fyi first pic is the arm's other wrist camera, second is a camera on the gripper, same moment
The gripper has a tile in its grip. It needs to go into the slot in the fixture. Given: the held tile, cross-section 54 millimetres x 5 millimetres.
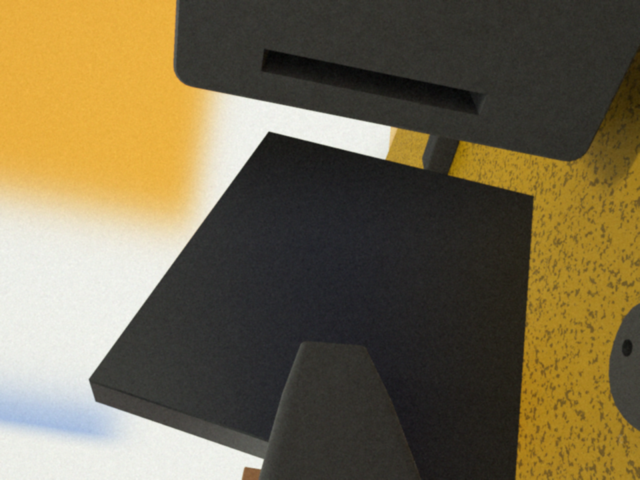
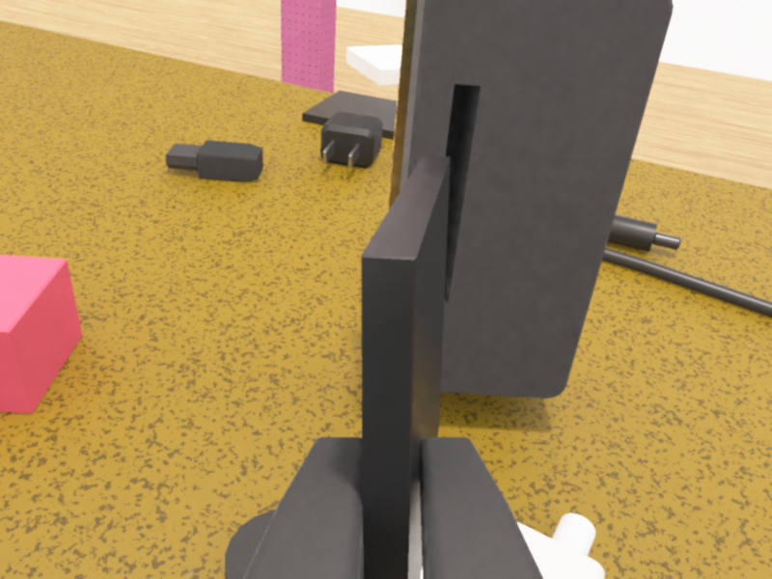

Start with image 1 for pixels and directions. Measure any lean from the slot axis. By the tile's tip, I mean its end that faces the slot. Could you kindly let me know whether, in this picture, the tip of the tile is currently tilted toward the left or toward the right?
The tip is tilted toward the right.
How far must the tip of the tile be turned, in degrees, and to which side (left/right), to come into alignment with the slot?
15 degrees, left
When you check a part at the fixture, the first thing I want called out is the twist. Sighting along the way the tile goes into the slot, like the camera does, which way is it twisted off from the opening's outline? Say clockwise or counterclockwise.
counterclockwise
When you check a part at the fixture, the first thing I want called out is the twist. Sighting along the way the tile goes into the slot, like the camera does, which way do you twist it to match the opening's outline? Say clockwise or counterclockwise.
clockwise
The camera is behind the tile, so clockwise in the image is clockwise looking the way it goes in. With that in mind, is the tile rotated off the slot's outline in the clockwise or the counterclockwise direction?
It's rotated off in the counterclockwise direction.
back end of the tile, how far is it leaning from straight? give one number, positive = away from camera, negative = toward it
+4°
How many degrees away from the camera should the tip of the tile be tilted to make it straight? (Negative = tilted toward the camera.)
4°
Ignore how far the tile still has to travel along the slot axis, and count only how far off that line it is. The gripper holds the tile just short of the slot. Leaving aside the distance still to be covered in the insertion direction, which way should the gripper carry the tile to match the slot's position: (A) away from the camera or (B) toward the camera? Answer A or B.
B
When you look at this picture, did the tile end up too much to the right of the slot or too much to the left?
right
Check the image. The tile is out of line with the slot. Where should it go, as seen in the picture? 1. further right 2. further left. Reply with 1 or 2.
2
